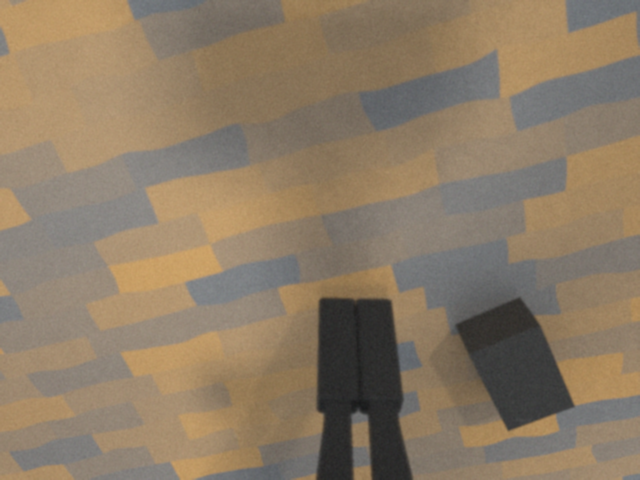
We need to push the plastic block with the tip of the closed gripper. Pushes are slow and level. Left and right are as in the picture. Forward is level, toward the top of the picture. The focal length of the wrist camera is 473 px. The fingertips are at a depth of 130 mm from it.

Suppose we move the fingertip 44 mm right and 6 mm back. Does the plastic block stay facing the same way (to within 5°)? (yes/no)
no

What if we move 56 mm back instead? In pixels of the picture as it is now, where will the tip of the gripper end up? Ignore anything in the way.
(349, 453)

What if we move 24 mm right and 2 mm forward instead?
(442, 301)

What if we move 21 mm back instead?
(352, 366)

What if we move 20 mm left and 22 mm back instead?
(283, 369)
